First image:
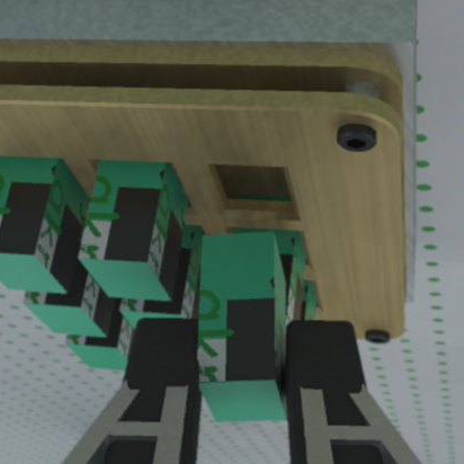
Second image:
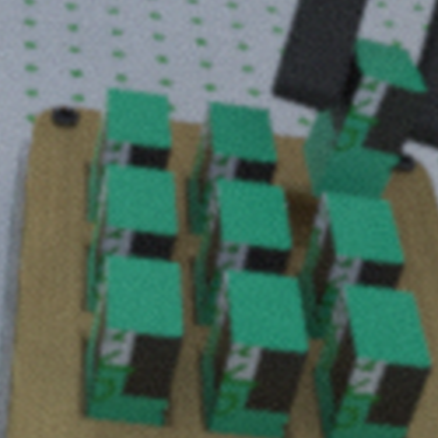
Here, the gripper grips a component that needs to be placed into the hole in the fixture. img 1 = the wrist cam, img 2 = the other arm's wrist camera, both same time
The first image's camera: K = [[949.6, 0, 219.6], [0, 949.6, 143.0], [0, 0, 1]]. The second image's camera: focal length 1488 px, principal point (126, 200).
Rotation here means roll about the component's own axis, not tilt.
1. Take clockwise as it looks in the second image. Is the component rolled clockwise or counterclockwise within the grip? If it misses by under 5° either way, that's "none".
counterclockwise
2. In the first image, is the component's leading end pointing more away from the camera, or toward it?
away
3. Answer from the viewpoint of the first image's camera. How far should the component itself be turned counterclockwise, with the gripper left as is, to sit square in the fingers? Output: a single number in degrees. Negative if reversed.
-8
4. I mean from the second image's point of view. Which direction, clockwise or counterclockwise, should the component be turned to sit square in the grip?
clockwise
